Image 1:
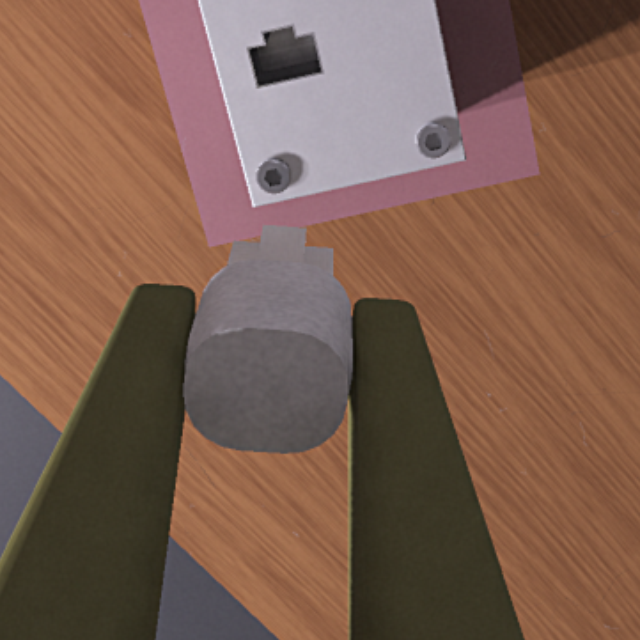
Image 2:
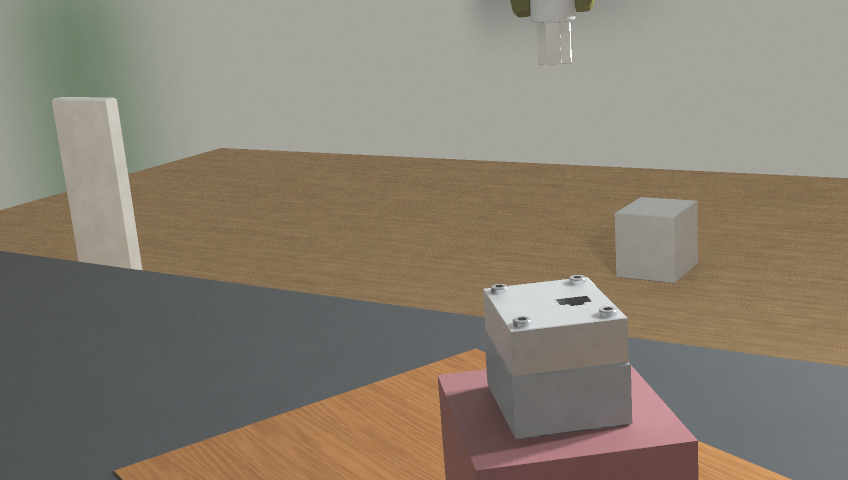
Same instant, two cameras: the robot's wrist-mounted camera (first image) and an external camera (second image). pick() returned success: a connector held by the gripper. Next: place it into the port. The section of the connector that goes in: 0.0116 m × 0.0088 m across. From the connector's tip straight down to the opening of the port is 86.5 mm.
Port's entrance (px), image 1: (285, 60)
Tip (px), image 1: (281, 270)
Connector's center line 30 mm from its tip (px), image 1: (267, 378)
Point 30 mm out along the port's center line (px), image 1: (277, 90)
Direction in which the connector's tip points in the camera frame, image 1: [-0.02, -0.34, 0.94]
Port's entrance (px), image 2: (573, 300)
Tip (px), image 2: (555, 63)
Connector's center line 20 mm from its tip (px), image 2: (552, 6)
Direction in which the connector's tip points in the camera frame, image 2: [0.07, 0.96, 0.26]
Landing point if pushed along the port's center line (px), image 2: (564, 291)
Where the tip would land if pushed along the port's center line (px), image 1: (301, 116)
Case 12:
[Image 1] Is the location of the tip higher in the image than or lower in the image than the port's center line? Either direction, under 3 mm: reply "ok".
Lower
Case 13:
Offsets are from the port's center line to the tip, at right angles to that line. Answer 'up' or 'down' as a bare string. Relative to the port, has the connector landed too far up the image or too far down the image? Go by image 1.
down
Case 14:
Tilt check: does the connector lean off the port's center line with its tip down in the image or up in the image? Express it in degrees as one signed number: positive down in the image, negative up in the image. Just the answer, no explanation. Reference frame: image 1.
0
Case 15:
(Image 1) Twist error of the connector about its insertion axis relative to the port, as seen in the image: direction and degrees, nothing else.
clockwise 18°
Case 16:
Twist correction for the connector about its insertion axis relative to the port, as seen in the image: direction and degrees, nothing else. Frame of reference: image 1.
counterclockwise 18°
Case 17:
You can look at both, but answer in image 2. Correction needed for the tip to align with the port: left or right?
Right
